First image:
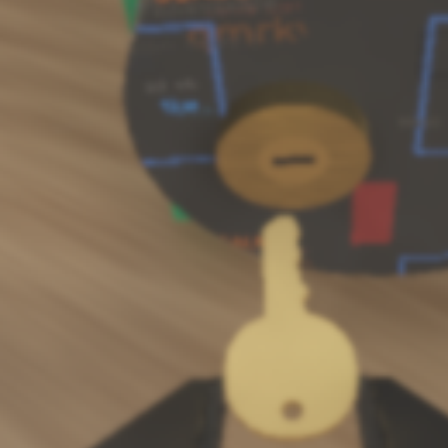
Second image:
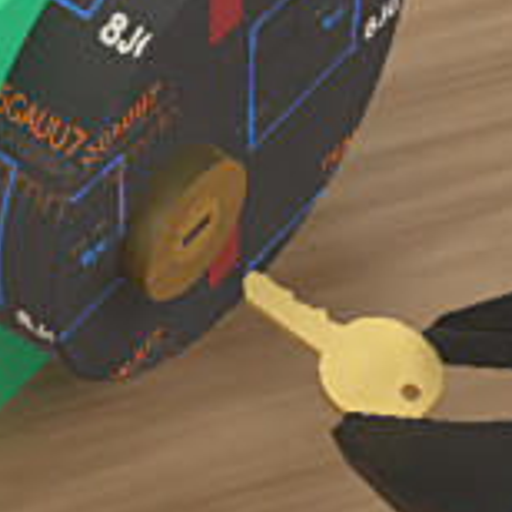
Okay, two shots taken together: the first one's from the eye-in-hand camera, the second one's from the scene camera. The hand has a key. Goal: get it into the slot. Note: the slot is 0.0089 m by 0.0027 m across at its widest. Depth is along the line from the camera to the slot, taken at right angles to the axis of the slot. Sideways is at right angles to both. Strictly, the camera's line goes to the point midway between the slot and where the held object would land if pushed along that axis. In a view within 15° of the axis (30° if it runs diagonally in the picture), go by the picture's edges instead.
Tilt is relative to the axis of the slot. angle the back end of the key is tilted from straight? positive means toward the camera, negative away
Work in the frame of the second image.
-8°

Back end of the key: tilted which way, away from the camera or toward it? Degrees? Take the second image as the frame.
Away from the camera, 8°

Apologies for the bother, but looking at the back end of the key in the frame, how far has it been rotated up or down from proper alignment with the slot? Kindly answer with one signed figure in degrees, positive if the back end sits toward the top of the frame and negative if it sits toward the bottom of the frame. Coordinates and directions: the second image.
-4°

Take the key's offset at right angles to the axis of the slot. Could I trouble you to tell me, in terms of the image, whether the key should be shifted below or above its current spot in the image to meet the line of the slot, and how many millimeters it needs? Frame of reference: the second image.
Above, 2.8 mm
